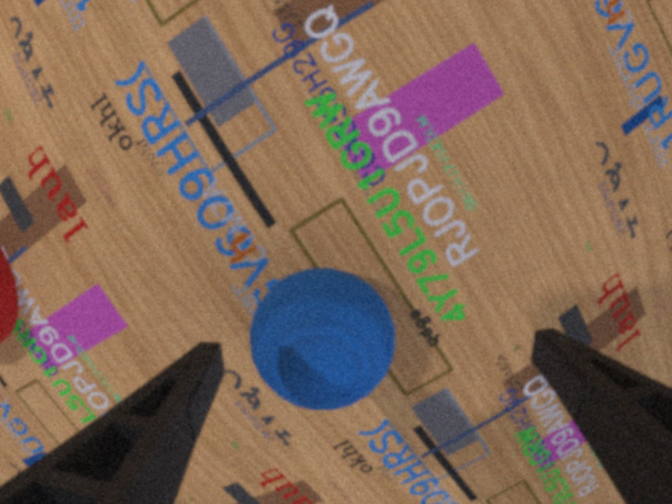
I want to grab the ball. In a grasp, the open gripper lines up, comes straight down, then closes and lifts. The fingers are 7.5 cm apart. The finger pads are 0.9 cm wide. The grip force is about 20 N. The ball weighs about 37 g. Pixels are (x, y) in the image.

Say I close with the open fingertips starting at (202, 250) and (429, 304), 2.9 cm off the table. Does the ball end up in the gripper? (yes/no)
no
